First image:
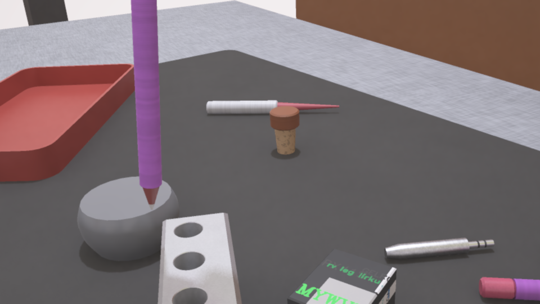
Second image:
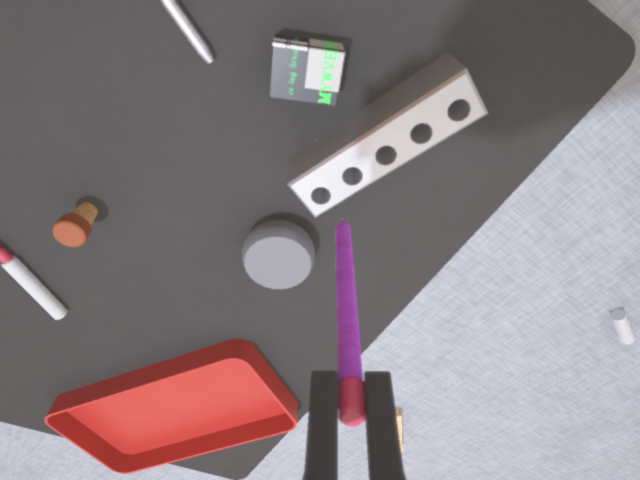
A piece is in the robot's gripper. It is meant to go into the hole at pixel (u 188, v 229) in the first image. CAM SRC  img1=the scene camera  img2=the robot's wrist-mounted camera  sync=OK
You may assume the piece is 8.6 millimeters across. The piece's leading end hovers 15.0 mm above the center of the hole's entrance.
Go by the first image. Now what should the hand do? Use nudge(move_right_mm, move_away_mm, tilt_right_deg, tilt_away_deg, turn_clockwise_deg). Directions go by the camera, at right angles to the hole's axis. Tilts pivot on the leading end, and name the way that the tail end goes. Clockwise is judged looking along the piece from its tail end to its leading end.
nudge(13.4, 4.6, -6, 2, 0)
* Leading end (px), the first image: [151, 209]
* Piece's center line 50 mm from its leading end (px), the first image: [147, 90]
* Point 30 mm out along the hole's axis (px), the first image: [179, 165]
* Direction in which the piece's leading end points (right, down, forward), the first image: [-0.06, 0.91, 0.42]
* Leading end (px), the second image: [342, 219]
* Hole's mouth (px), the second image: [320, 196]
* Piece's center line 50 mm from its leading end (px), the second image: [344, 265]
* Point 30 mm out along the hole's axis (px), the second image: [321, 223]
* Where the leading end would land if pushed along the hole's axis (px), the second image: [340, 206]
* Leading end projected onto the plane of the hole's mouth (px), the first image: [157, 241]
